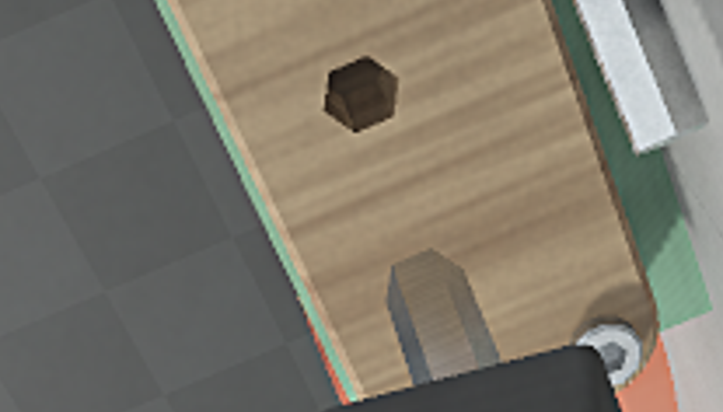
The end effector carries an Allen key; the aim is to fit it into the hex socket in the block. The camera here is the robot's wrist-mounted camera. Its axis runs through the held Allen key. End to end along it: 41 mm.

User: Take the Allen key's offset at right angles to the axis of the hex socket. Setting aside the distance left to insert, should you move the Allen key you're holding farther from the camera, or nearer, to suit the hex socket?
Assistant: Nearer

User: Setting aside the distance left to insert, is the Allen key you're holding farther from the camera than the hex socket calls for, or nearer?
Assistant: Farther

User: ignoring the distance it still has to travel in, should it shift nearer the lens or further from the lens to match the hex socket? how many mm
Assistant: nearer the lens, 7 mm
